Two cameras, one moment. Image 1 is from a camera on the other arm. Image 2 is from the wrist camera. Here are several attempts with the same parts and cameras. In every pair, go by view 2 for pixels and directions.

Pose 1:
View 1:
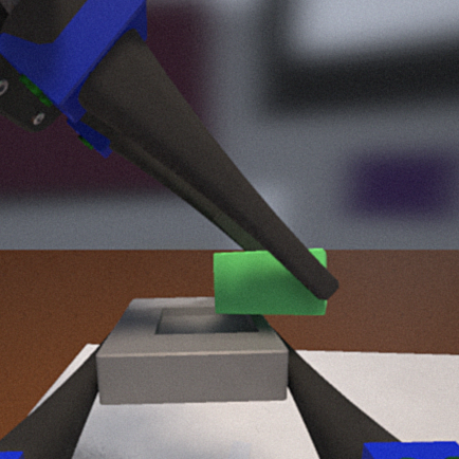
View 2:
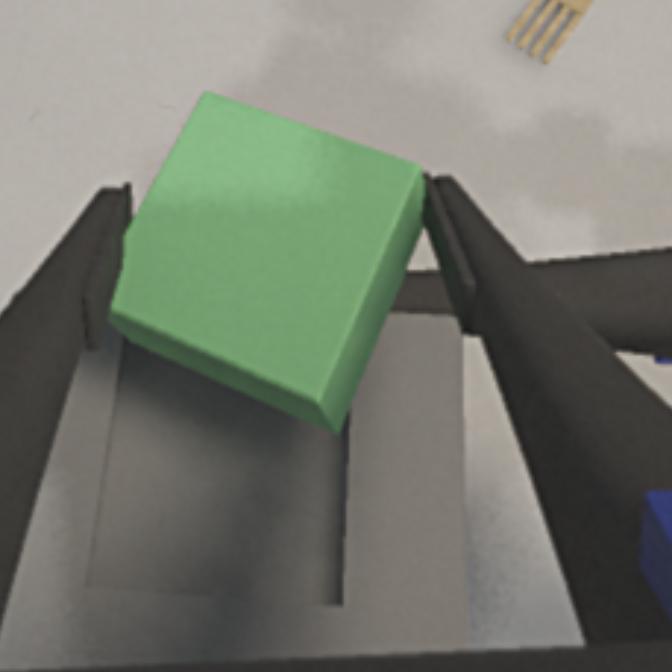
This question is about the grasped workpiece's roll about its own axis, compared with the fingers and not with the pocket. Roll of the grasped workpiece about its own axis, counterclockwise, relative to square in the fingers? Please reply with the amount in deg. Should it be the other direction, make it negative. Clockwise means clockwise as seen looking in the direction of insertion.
-27
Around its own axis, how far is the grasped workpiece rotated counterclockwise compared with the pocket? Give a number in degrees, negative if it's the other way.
-21
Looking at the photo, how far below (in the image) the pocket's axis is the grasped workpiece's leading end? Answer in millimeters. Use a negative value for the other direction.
-25
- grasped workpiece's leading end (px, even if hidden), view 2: x=280, y=280
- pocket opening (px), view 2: x=226, y=458

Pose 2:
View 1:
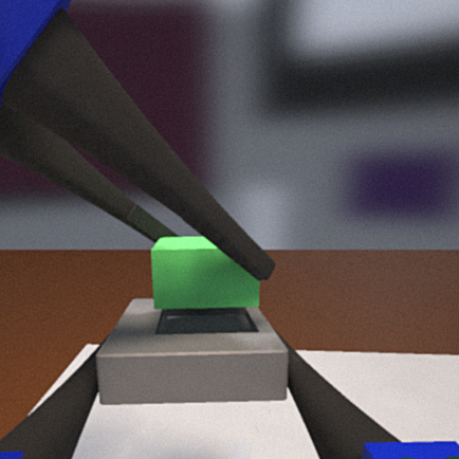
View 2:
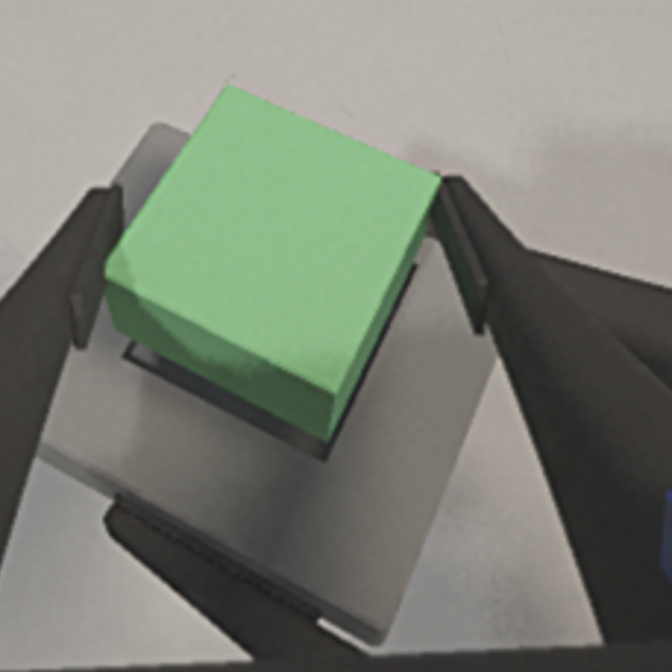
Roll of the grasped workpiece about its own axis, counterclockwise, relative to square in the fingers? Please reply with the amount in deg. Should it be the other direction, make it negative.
-29
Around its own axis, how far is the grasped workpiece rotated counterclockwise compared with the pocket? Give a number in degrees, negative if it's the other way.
0
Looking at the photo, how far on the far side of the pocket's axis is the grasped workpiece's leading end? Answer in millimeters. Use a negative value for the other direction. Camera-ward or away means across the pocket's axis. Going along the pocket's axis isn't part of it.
0
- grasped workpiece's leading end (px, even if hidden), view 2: x=274, y=284
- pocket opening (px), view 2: x=274, y=309

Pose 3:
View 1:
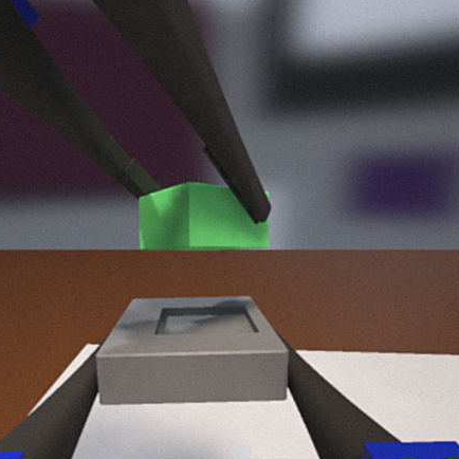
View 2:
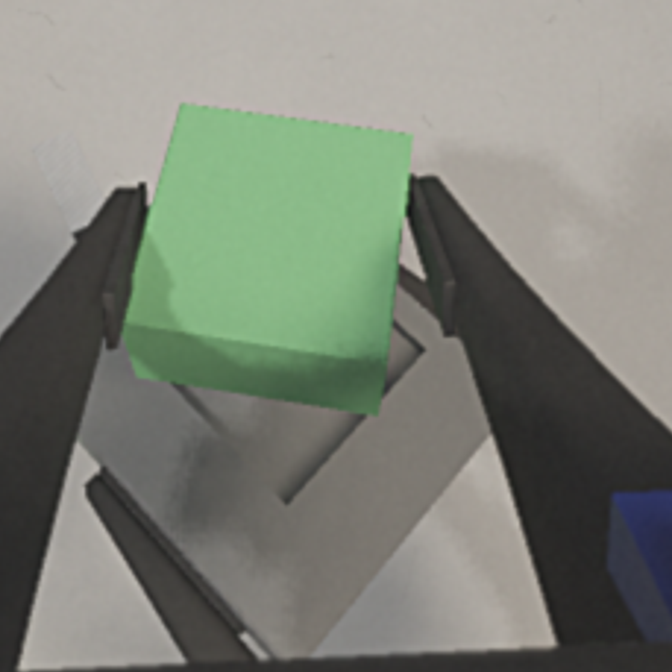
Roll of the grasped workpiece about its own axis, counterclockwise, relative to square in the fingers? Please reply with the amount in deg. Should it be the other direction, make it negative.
-12
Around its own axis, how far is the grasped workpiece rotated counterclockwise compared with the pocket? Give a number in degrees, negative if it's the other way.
34
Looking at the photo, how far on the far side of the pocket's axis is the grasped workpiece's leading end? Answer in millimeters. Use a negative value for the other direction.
1
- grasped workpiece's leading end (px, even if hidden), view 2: x=277, y=285
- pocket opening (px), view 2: x=284, y=349

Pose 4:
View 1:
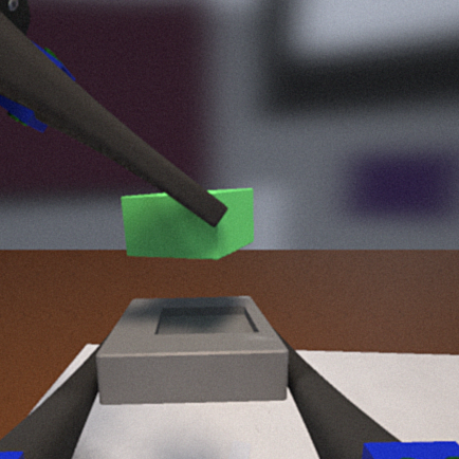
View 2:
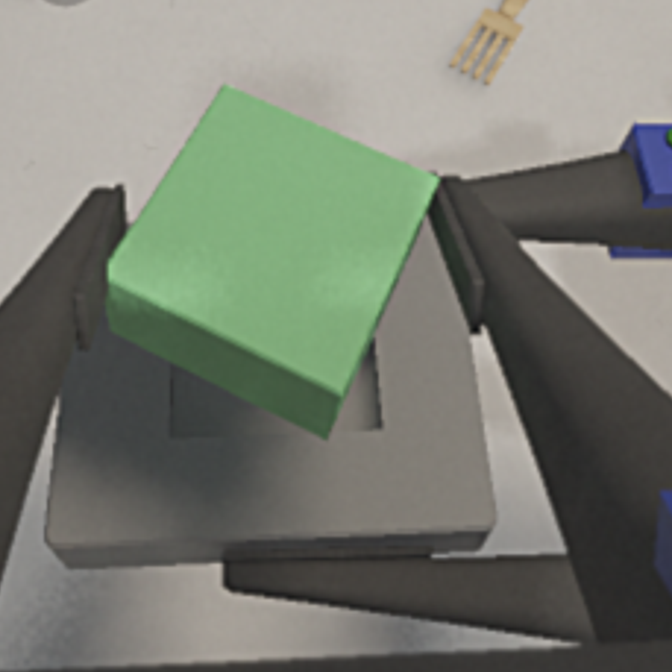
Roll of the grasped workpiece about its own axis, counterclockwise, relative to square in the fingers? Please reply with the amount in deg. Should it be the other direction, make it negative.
-28
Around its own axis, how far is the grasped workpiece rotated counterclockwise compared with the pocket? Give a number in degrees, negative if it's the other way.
-28
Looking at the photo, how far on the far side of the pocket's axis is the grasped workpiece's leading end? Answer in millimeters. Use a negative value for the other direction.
-4
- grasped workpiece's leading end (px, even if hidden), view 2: x=270, y=284
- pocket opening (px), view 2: x=273, y=331

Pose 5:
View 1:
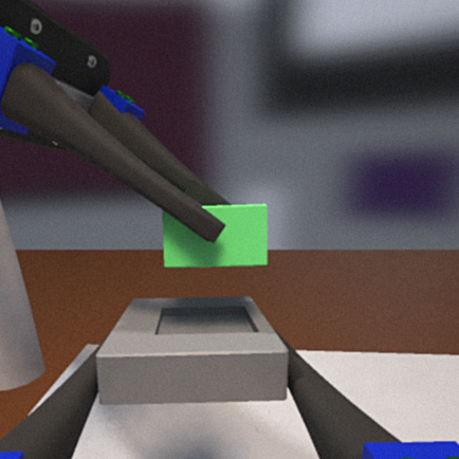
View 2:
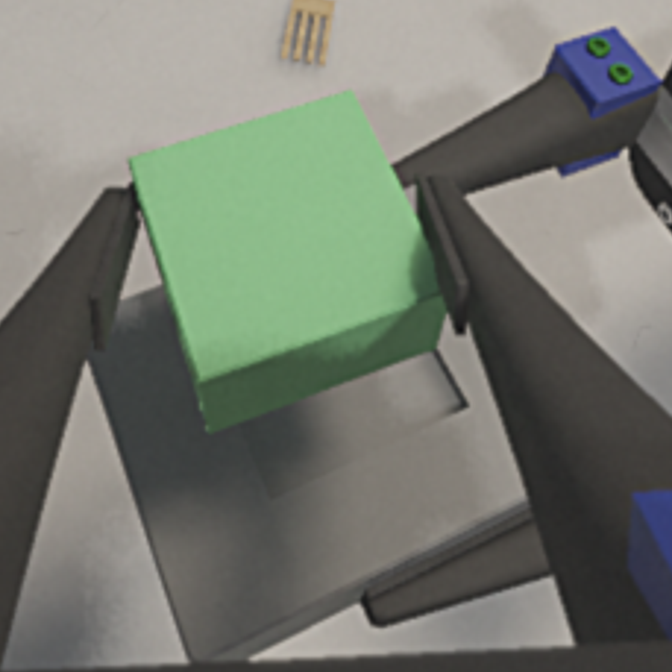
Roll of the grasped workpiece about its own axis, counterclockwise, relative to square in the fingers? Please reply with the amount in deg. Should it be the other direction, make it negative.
18
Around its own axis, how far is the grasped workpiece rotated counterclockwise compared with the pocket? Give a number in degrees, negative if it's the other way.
-4
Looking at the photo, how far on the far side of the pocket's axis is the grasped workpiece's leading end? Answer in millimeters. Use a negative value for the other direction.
1
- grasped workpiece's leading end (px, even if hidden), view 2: x=284, y=285
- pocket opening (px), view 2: x=325, y=353

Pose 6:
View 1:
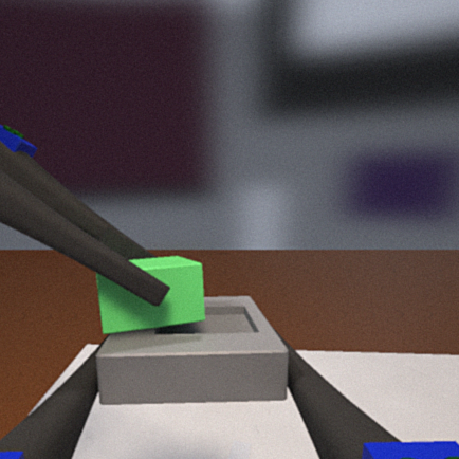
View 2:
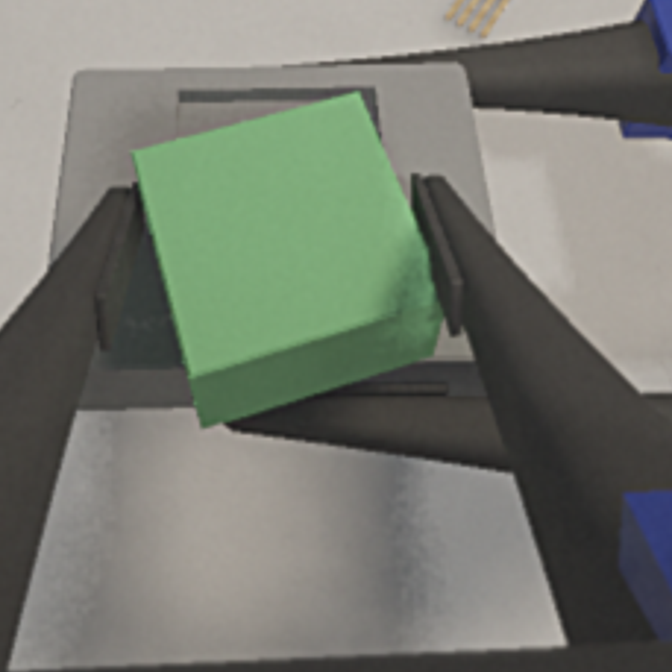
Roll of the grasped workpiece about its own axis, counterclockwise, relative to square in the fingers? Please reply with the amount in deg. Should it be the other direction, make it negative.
15
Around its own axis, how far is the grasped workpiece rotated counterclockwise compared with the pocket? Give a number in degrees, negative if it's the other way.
15
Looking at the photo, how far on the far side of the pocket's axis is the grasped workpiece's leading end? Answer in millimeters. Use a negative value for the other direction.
-22
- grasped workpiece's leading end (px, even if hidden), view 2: x=283, y=285
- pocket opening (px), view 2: x=279, y=171
